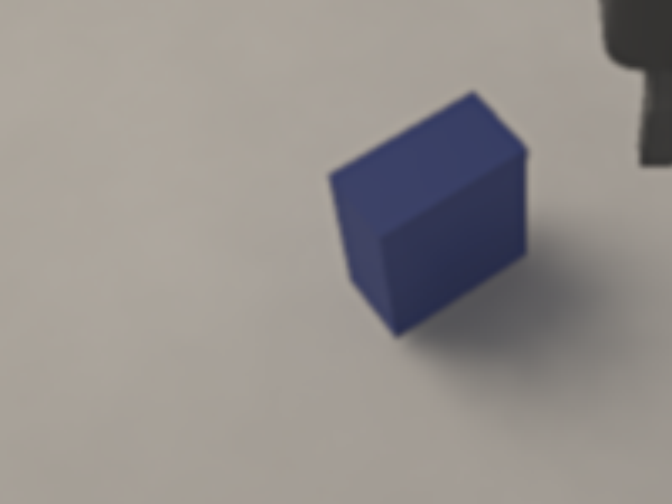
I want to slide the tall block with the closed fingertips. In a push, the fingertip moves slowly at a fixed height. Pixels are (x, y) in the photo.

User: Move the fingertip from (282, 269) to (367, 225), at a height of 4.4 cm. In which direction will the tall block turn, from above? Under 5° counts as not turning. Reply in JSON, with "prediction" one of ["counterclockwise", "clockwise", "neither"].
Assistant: {"prediction": "neither"}

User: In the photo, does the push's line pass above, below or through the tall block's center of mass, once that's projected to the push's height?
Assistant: Through it

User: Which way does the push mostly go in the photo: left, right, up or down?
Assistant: right
